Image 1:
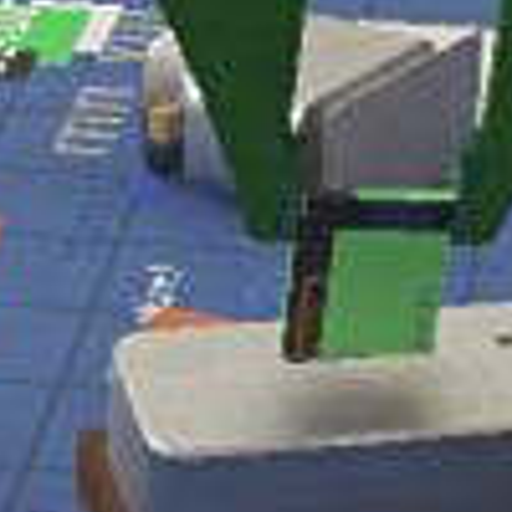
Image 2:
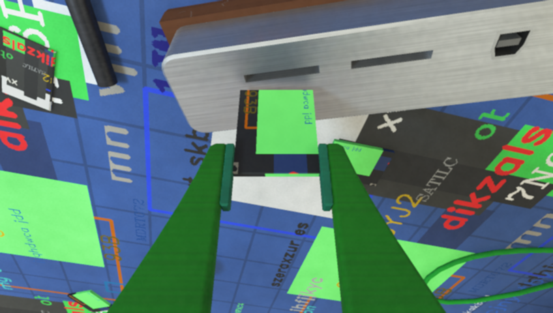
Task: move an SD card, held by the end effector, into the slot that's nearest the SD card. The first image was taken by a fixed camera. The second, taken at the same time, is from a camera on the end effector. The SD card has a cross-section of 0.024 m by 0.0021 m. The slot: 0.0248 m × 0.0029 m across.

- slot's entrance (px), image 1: (360, 352)
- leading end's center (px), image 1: (355, 353)
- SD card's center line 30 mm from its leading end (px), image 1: (376, 204)
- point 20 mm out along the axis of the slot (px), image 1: (372, 245)
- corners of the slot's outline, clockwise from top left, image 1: (282, 353), (432, 341), (438, 351), (287, 363)
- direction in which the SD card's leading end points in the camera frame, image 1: [-0.07, 0.72, 0.69]
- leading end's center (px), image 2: (276, 91)
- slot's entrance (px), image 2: (281, 74)
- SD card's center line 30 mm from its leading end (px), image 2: (276, 168)
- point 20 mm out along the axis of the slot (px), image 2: (282, 114)
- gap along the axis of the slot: 3.1 mm
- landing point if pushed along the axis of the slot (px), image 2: (276, 86)
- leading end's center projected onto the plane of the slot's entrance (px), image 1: (353, 369)

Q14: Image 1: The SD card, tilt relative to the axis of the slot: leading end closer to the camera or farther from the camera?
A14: farther

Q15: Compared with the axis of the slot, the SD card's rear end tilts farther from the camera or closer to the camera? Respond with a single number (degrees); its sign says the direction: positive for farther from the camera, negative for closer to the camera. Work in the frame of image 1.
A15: -8

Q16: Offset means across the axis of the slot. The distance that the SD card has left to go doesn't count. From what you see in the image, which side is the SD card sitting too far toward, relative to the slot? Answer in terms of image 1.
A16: The left

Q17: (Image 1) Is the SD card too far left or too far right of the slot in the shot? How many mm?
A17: Left, 0.8 mm

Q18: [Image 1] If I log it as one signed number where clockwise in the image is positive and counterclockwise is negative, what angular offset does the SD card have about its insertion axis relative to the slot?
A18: 9°

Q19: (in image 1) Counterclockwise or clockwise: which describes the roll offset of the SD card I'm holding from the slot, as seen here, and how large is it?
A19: Clockwise, 9°.

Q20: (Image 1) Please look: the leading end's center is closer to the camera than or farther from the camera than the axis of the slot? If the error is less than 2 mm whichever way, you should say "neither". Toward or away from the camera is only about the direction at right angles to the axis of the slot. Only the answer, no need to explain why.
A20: closer

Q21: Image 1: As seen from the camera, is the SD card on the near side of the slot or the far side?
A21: near

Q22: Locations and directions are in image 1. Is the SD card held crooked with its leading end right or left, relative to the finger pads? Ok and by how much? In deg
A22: 0°

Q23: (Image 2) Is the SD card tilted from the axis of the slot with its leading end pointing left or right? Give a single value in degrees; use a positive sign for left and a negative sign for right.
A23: 0

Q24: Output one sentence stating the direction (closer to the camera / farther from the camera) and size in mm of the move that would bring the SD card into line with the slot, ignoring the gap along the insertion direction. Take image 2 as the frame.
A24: Move it 4.7 mm closer to the camera.
